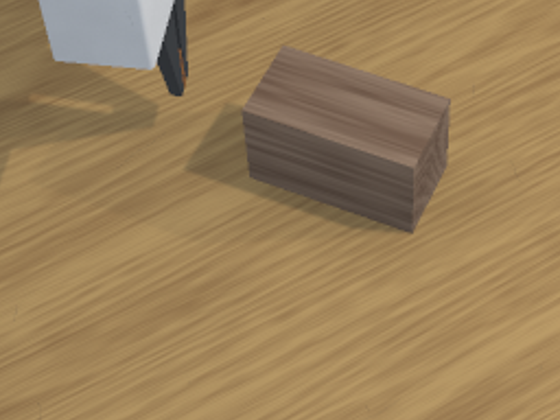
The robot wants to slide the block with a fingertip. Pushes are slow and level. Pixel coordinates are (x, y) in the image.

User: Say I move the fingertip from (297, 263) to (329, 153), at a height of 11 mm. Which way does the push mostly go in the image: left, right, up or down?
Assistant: up

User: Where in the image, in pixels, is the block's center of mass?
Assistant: (347, 139)

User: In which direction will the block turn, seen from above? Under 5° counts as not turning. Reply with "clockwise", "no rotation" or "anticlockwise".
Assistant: clockwise
